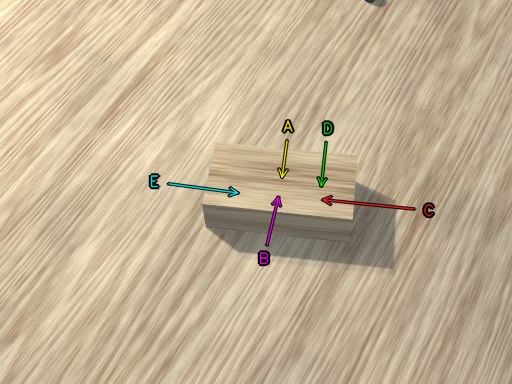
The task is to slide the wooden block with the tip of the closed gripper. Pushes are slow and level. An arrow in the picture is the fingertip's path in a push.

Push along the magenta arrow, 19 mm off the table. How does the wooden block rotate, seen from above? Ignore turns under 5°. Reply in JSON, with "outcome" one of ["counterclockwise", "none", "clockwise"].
{"outcome": "none"}
